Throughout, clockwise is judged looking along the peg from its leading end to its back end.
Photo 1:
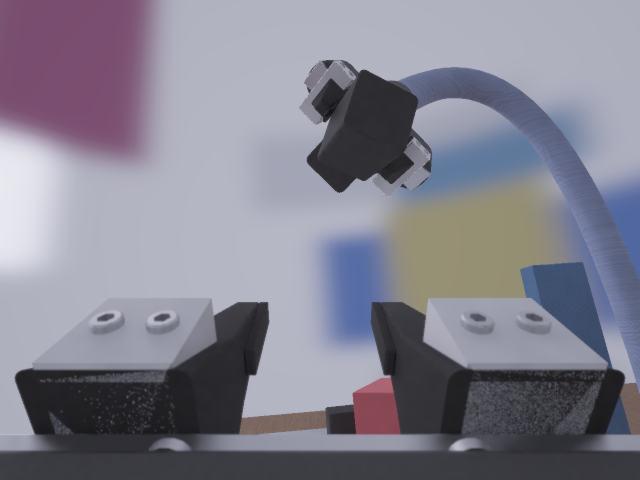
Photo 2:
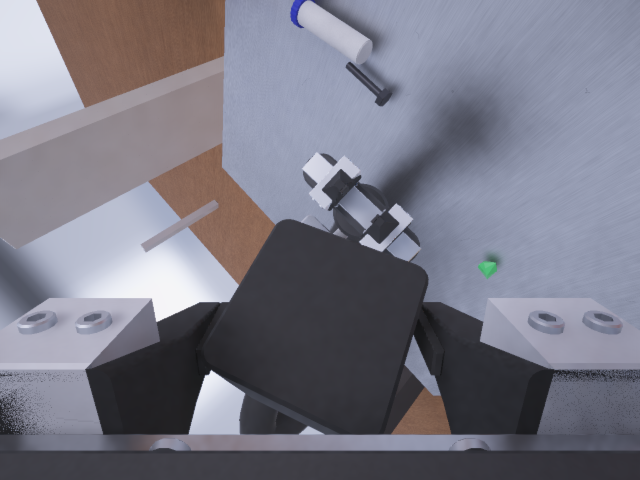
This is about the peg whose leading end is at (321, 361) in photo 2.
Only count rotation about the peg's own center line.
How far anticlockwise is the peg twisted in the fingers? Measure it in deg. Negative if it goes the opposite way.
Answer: 24
